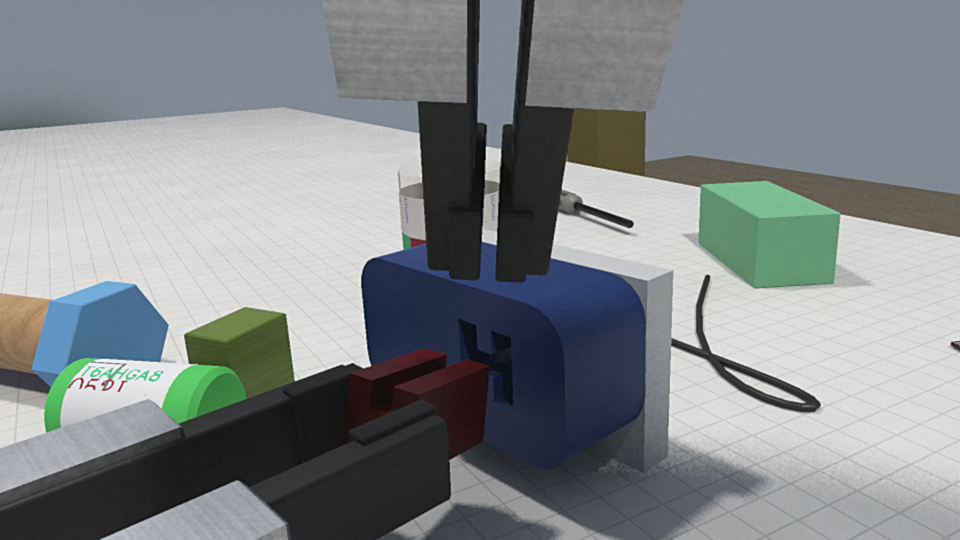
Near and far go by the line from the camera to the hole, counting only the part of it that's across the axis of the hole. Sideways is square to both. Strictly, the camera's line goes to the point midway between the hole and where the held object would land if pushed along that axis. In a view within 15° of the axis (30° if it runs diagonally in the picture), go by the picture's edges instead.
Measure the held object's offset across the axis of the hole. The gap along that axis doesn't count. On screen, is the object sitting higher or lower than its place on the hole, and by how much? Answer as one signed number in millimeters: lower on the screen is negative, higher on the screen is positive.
-4.4 mm
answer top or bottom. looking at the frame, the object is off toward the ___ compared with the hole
bottom
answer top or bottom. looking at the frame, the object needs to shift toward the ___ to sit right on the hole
top
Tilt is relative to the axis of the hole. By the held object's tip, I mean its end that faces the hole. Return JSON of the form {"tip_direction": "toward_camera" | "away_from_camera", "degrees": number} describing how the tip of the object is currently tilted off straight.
{"tip_direction": "away_from_camera", "degrees": 18}
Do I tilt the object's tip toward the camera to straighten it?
Yes.
